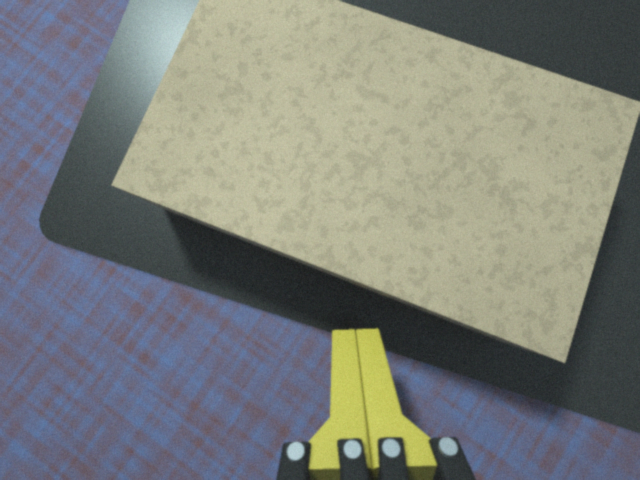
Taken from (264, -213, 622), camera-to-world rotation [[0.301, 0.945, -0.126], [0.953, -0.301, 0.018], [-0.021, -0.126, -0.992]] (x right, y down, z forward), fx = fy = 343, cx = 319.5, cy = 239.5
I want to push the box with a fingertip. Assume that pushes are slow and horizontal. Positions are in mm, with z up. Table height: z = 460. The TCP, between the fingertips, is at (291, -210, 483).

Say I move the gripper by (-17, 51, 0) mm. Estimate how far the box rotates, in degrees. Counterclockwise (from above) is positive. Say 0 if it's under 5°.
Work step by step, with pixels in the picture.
The push goes from (355, 347) to (463, 266).
In the picture, it goes mostly right.
The center of mass is at (369, 163).
The push's line passes below the center of mass.
Pushing right, below the center of mass, turns it counterclockwise.
Answer: 18

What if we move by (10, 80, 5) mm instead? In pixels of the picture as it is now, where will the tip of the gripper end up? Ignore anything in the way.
(567, 311)

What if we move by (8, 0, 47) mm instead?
(381, 412)
